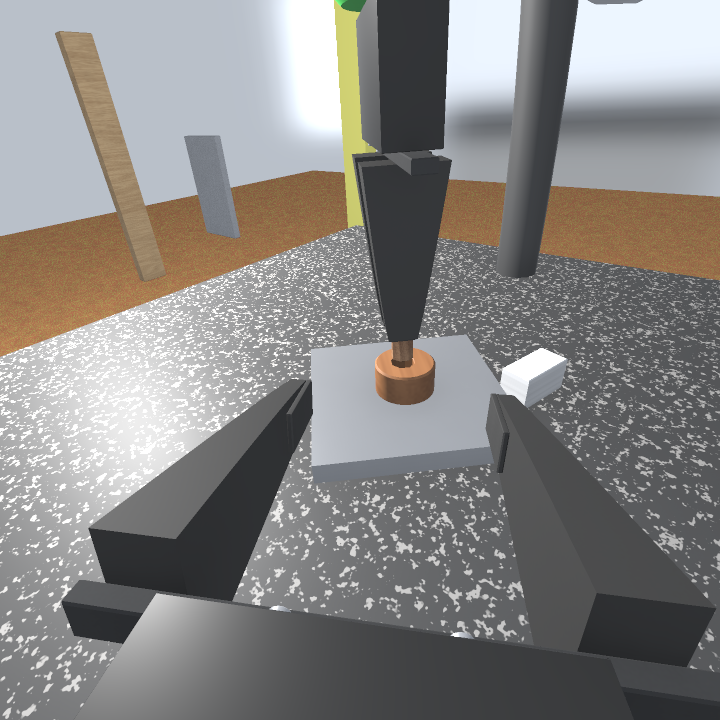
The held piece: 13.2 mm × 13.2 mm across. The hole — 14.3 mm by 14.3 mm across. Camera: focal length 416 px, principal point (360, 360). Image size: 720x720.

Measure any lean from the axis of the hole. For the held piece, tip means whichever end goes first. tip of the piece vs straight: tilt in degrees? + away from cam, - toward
-6°
